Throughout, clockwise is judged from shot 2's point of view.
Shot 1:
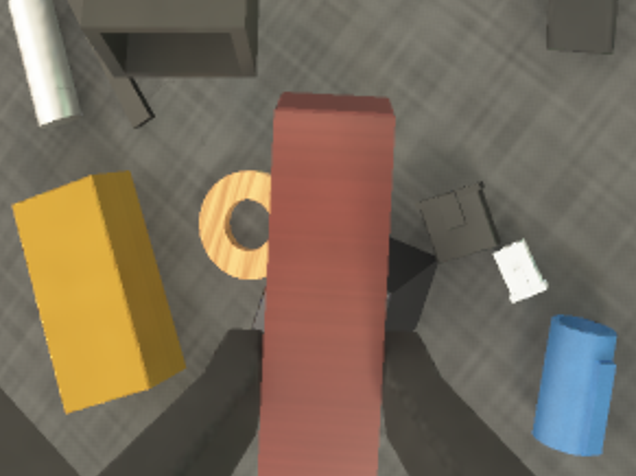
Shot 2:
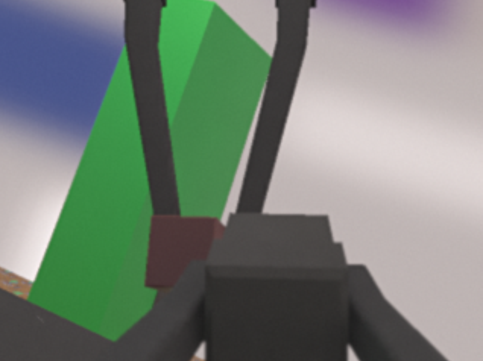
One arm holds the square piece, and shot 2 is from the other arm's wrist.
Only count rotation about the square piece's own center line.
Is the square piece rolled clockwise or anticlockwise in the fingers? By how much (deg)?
clockwise, 1°
